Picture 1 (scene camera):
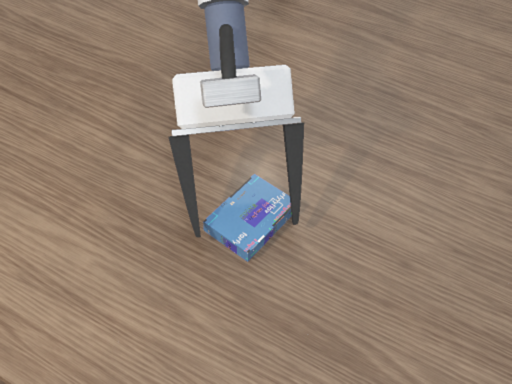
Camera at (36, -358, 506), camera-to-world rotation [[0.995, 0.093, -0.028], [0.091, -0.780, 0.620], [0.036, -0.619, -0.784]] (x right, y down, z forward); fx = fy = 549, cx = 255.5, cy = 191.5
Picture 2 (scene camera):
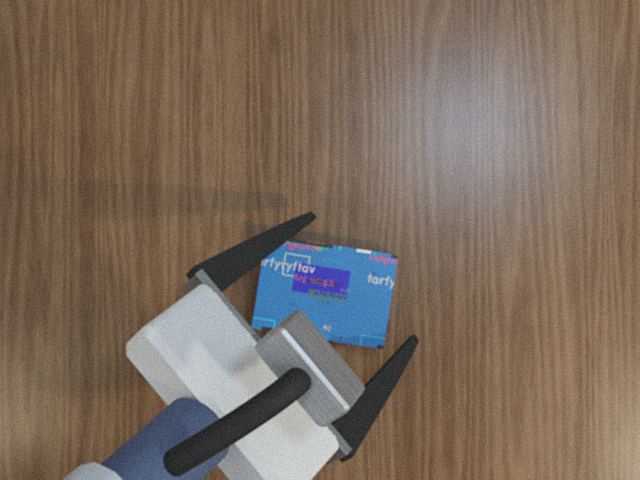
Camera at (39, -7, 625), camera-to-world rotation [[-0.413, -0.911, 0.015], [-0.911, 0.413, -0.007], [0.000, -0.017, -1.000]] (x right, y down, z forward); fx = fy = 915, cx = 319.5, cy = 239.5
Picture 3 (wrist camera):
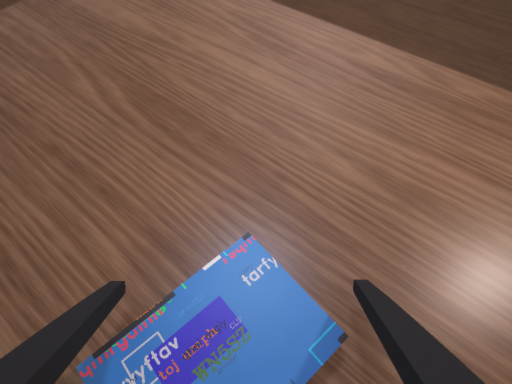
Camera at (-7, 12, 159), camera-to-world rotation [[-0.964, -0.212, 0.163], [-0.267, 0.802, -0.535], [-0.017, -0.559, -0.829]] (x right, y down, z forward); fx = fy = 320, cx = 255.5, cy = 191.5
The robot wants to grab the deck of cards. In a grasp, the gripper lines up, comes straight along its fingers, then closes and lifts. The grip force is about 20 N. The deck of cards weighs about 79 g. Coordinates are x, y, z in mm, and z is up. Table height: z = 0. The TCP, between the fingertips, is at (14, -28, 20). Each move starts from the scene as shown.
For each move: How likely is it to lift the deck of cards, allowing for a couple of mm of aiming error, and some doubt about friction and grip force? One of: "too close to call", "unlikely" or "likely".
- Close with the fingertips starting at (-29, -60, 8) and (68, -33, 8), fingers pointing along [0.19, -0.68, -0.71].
unlikely
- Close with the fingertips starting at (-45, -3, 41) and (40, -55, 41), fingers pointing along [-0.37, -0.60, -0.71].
unlikely
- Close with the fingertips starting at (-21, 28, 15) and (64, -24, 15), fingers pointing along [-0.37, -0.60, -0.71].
likely
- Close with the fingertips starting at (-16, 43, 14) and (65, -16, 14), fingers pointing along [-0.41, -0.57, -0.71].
likely
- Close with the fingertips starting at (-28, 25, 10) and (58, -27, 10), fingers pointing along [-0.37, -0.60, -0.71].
likely
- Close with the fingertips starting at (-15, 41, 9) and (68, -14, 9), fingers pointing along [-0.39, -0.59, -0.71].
likely
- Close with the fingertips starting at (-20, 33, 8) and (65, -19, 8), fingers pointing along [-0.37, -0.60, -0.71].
likely
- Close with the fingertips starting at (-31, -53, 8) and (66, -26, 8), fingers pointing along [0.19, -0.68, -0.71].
unlikely
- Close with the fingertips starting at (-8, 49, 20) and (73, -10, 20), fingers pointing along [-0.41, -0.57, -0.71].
too close to call
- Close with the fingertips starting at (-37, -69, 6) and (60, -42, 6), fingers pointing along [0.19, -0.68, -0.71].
unlikely
